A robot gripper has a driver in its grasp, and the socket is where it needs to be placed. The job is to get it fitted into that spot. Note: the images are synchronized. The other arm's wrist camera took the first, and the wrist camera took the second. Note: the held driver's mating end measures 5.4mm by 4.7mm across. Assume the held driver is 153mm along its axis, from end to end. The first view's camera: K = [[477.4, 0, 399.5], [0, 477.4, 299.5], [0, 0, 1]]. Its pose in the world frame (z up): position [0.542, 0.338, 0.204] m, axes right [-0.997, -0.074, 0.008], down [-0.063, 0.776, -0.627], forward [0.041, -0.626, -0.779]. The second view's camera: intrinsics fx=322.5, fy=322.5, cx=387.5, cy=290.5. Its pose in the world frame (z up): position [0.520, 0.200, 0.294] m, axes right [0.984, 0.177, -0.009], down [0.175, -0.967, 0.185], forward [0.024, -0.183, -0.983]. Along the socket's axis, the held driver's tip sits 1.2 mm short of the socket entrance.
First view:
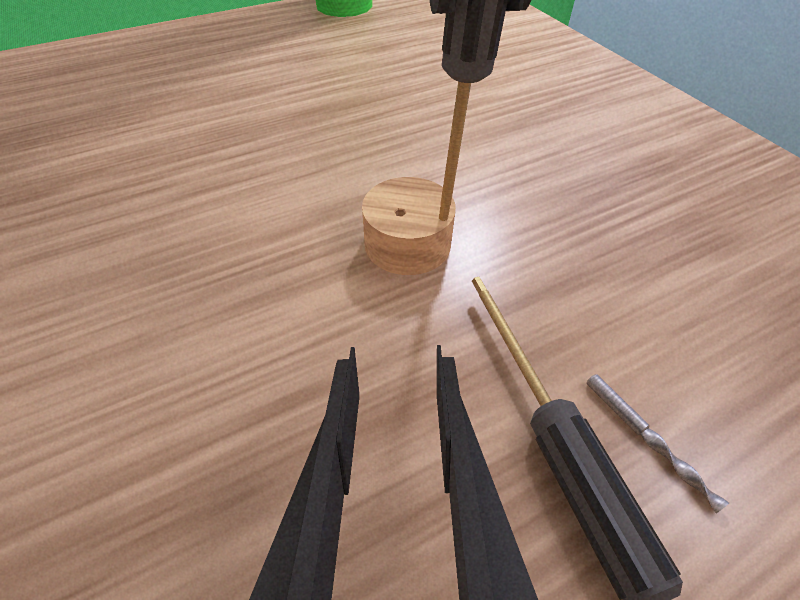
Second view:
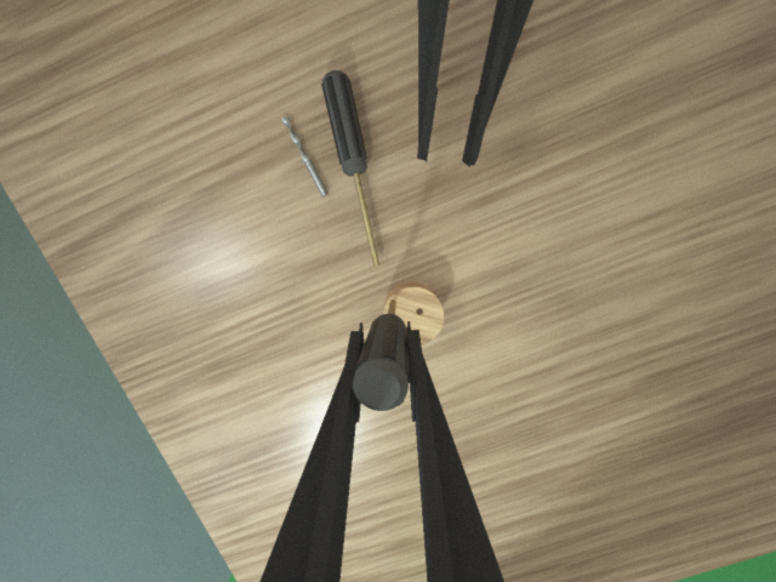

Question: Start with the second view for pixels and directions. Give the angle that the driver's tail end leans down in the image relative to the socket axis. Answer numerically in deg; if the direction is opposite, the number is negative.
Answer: -1
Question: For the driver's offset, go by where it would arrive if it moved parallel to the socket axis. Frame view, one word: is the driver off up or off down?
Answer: up
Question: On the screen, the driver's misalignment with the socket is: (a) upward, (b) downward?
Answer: (a) upward
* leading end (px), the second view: (393, 302)
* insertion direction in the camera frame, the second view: [0.01, -0.18, 0.98]
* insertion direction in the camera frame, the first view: [-0.01, 0.63, 0.78]
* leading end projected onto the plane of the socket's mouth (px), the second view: (393, 301)
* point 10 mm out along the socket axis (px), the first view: (400, 197)
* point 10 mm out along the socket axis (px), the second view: (420, 314)
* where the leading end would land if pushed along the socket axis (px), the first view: (443, 219)
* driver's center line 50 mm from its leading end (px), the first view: (456, 134)
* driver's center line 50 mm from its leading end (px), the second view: (390, 317)
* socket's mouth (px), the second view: (419, 311)
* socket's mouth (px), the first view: (400, 212)
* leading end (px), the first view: (443, 218)
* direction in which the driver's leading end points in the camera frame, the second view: [0.05, -0.17, 0.98]
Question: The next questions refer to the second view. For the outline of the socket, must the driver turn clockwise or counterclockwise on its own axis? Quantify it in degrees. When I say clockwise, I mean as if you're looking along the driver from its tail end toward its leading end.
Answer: Unclear from this view: somewhere between 43 degrees clockwise and 8 degrees clockwise. A closer look or another angle would help.
